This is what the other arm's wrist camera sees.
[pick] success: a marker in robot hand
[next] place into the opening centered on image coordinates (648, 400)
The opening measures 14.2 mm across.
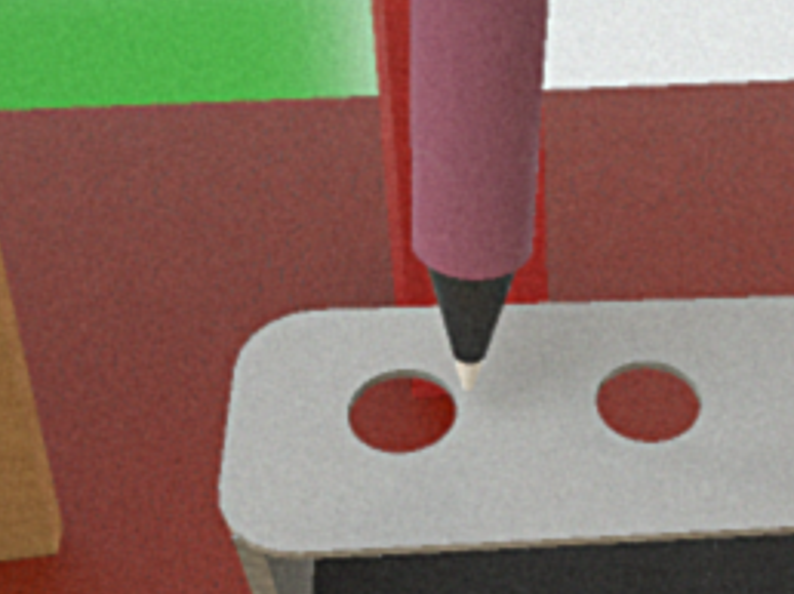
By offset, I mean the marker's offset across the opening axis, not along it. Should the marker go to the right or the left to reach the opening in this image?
The right
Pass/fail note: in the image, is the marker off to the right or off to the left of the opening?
Off to the left
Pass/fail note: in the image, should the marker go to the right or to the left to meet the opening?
To the right
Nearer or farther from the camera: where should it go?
farther
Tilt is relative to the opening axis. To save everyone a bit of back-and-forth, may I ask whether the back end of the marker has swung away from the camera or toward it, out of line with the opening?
Away
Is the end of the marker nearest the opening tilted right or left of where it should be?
left
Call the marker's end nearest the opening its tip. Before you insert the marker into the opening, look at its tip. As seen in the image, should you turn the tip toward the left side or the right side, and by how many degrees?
The right side, 4 degrees
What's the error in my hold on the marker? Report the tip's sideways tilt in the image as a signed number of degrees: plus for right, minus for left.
-4°
